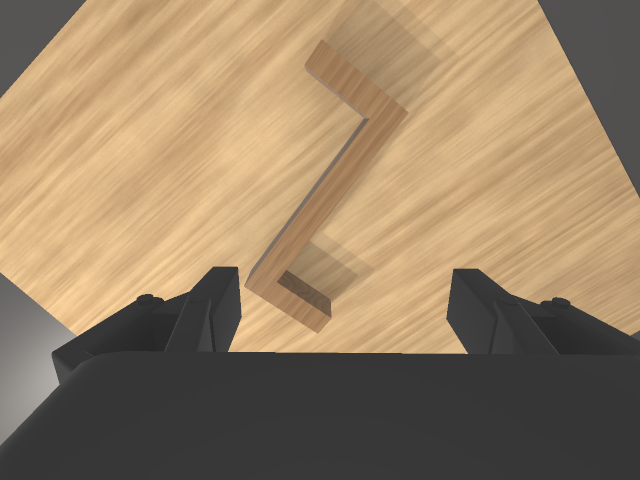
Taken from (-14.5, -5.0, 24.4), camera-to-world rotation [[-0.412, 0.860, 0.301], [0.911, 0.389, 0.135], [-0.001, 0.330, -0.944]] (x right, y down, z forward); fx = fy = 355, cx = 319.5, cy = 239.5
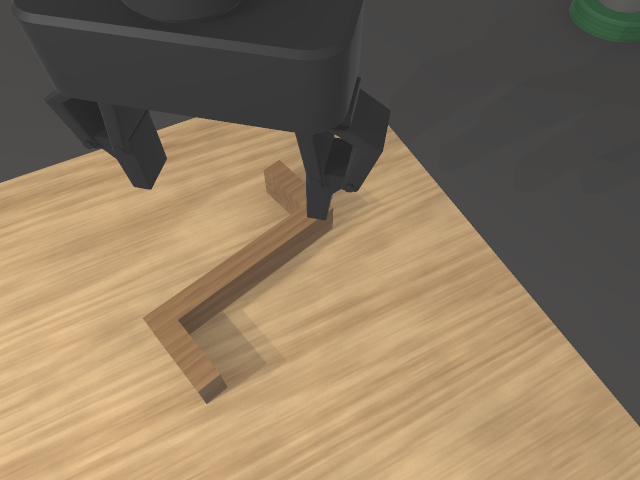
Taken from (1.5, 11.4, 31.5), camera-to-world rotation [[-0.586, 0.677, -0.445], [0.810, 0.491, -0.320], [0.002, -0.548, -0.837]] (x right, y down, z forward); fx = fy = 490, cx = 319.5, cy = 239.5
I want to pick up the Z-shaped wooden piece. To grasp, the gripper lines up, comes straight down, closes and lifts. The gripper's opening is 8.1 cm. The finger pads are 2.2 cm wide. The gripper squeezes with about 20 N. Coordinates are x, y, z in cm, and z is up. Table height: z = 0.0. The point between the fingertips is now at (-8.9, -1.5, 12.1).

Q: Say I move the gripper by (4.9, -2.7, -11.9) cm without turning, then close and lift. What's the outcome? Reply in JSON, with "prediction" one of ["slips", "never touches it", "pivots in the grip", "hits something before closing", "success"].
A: {"prediction": "success"}

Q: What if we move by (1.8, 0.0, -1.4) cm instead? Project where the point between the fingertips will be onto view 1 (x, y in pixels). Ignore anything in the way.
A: (325, 311)

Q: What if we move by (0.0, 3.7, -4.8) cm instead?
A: (402, 277)

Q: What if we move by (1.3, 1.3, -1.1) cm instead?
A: (357, 317)

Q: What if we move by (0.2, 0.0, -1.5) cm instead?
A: (340, 282)

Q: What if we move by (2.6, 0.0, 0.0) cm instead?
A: (317, 346)

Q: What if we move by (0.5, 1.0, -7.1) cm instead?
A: (348, 250)

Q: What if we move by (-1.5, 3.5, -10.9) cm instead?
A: (390, 218)

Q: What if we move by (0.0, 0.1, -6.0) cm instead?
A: (338, 242)
